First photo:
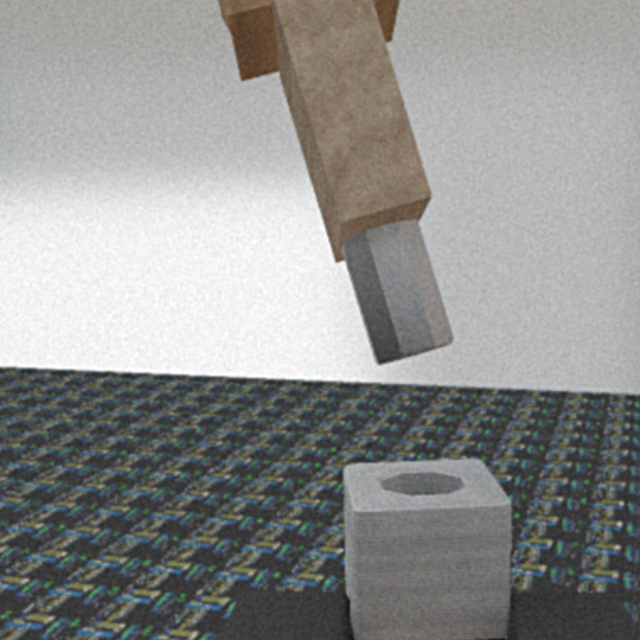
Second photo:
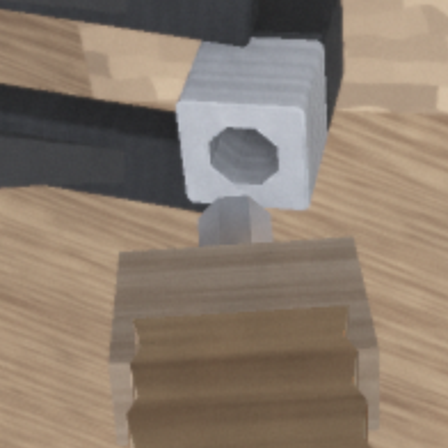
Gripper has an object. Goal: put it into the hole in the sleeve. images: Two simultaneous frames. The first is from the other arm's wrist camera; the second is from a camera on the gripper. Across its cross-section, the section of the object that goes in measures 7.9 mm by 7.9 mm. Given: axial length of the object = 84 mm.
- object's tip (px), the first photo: (415, 354)
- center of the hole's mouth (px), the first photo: (422, 481)
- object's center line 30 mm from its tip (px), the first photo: (329, 70)
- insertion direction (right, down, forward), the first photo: [0.01, 0.98, 0.18]
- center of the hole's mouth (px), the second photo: (243, 158)
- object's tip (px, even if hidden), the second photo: (234, 227)
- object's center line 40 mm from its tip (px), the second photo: (247, 433)
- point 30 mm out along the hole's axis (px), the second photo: (184, 340)
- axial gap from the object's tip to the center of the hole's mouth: 1.27 cm
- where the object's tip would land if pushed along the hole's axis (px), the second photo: (257, 156)
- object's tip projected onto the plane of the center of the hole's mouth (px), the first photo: (415, 476)
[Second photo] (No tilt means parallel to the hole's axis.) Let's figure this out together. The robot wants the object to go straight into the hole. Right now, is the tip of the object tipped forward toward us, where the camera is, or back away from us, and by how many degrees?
Back away from us, 19 degrees.
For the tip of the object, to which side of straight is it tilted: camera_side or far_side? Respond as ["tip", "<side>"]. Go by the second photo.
["tip", "far_side"]
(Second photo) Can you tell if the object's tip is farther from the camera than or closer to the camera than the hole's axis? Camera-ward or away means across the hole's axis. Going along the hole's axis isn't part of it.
closer
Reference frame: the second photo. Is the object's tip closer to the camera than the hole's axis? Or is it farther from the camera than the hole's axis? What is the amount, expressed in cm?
closer, 0.10 cm
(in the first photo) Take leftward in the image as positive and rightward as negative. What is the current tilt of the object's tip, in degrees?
-16°
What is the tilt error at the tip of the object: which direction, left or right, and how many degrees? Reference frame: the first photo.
Right, 16°
